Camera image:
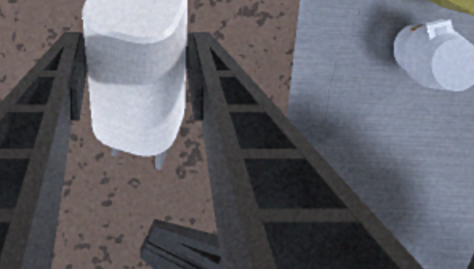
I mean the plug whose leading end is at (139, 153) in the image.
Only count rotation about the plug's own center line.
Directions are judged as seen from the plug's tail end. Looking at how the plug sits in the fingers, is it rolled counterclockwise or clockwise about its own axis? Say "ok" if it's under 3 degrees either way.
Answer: Clockwise
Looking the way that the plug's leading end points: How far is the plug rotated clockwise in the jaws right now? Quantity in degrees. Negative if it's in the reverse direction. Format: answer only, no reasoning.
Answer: 20
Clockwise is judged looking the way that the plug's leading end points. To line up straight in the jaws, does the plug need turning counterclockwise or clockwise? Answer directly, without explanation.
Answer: Counterclockwise
